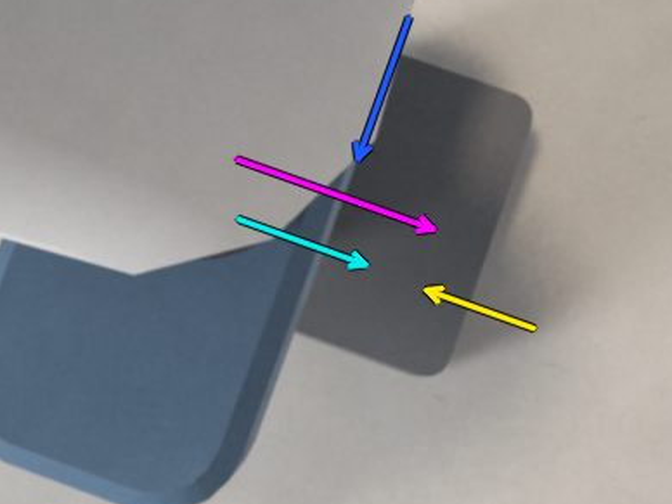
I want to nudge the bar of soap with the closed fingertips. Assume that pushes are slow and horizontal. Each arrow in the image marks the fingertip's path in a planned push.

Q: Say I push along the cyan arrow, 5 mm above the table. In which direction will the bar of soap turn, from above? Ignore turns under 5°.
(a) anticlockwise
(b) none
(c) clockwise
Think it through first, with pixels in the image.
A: The push goes from (239, 219) to (365, 264).
In the image, it goes mostly right.
The center of mass is at (395, 214). Projected to the push's height, it's at (393, 218).
The push's line passes below the center of mass.
Pushing right, below the center of mass, turns it counterclockwise.
Answer: a
